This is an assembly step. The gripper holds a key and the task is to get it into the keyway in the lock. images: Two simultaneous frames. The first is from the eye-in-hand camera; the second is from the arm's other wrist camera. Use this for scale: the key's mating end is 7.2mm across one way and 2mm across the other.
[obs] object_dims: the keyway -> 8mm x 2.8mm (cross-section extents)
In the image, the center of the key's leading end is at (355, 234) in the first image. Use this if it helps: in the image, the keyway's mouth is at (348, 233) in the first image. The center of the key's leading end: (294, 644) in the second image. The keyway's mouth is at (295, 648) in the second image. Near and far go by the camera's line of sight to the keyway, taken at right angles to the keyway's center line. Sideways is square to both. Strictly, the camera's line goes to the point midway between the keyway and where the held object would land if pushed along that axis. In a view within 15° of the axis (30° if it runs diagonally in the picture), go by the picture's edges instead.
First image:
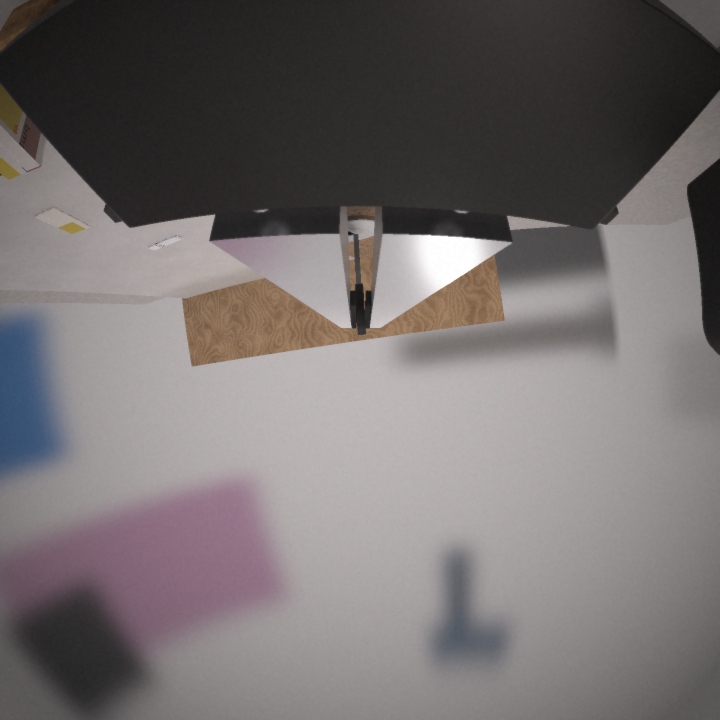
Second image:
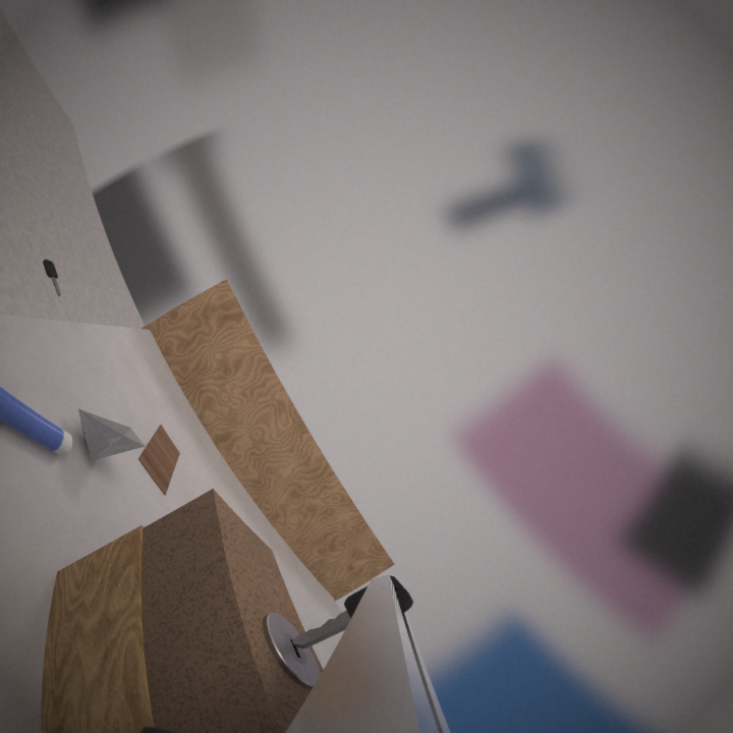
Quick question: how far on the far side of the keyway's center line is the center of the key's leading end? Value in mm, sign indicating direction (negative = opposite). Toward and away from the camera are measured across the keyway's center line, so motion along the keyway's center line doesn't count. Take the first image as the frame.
-1.1
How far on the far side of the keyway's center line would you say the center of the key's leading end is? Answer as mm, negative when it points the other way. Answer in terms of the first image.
-1.1
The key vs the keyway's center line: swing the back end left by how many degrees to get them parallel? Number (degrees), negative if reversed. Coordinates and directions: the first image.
-5
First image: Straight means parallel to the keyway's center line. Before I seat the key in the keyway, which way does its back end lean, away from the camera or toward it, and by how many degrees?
Away from the camera, by 2 degrees.
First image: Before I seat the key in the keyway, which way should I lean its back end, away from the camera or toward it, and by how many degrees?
Toward the camera, by 2 degrees.
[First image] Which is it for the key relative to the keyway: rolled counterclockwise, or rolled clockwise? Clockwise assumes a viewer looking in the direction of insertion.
Clockwise
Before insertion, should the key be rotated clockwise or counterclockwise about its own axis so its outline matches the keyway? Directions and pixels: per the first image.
Counterclockwise
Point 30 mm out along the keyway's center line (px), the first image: (358, 302)
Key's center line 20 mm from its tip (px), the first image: (358, 281)
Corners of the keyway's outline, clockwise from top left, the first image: (340, 232), (346, 230), (355, 233), (349, 235)
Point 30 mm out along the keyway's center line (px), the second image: (370, 607)
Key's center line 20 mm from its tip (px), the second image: (347, 619)
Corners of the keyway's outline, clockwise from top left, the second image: (289, 638), (293, 640), (301, 658), (297, 657)
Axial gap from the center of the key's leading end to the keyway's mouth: 1.6 mm
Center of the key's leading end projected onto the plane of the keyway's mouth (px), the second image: (290, 645)
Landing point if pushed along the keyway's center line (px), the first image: (355, 231)
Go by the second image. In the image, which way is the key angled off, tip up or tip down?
Tip up
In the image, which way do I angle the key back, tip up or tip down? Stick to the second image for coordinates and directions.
Tip down
